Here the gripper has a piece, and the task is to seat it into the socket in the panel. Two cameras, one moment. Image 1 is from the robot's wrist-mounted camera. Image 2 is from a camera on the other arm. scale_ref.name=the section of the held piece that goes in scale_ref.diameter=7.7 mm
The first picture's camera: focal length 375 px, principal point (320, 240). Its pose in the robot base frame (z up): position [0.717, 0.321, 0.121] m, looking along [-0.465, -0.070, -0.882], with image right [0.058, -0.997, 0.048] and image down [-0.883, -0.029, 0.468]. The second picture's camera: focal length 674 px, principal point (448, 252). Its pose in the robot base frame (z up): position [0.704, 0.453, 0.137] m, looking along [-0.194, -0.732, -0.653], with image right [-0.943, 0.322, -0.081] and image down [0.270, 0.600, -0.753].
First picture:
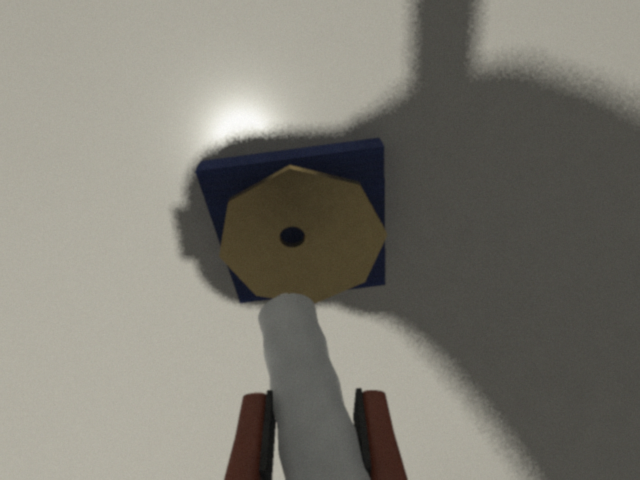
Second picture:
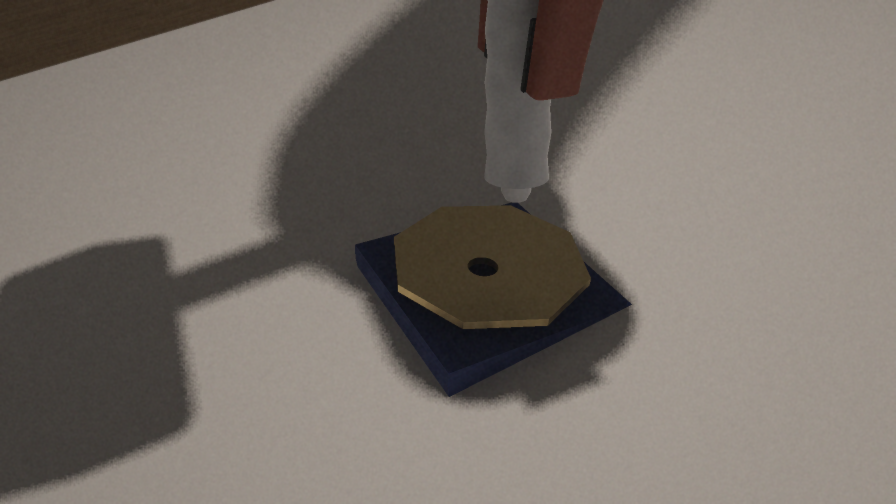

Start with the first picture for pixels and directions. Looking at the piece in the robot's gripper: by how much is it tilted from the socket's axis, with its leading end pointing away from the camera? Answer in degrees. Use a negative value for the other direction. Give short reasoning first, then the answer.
If it were straight, the piece would be seen about 46° from end-on
It's seen about 46° from end-on
Its back end leans 46 - 46 = 0°
So: 0

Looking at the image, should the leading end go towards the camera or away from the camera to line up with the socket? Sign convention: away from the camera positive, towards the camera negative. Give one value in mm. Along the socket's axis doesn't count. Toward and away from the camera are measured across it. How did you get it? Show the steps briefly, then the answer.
The first picture: leading end at (283, 300), socket at (292, 237)
The second picture: leading end at (515, 198), socket at (483, 266)
Let g be the gap along the axis, d the offset away from the first picture's camera, and s the offset to the right in the first picture
s ≈ -2.5 mm
In the first picture it looks 18.4 mm out along the axis: 0.59 g + 0.81 d + 0.01 s = 18.4
In the second picture it looks 6.6 mm across the axis (right is positive): 0.9 d - 0.43 s = 6.6
Solving: g = 22.8 mm, d = 6.1 mm
So: -6.1

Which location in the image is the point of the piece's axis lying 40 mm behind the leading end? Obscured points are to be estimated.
(316, 435)

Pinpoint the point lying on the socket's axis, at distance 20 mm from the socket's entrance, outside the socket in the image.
(292, 278)

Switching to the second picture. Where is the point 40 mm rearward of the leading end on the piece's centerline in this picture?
(520, 37)

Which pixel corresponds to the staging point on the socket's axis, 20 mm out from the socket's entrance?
(489, 206)

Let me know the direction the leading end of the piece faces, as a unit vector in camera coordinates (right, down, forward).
[0.02, 0.89, 0.46]

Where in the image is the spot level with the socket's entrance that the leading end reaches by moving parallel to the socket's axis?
(506, 268)

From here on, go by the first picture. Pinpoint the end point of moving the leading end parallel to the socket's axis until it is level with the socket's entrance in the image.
(284, 251)

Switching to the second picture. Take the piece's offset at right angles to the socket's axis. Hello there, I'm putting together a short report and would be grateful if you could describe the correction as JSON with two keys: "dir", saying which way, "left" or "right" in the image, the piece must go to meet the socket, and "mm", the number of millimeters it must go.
{"dir": "left", "mm": 6.6}
